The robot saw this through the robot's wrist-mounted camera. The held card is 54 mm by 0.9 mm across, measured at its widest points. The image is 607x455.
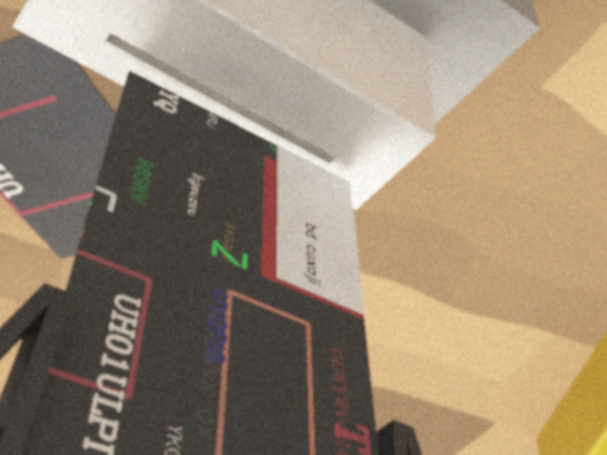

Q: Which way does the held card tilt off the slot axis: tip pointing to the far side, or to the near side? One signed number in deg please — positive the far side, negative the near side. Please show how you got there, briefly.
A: If it were straight, the held card would be seen about 42° from end-on
It's seen about 36° from end-on
Its tail end leans 42 - 36 = 6° to the near side, so its tip points to the far side
Answer: +6
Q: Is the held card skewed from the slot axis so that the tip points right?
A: No
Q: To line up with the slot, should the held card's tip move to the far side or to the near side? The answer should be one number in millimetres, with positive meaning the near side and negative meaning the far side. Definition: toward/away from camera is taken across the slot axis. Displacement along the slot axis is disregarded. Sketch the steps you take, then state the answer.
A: Tip at (245, 129), slot at (226, 104)
Gap along the axis ≈ 3.4 mm
Pushed straight in, it lands at (247, 119)
Its miss has a component of 10.7 px to the far side
Scale that way ≈ 3.51 px/mm
Offset = 10.7 / 3.51 = 3.0 mm
Answer: +3.0
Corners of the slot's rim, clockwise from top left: (109, 34), (336, 159), (329, 166), (103, 42)
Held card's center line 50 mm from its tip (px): (234, 306)
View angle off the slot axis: 41 deg
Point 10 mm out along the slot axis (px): (220, 135)
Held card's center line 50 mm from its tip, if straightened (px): (209, 327)
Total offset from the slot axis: 5.8 mm
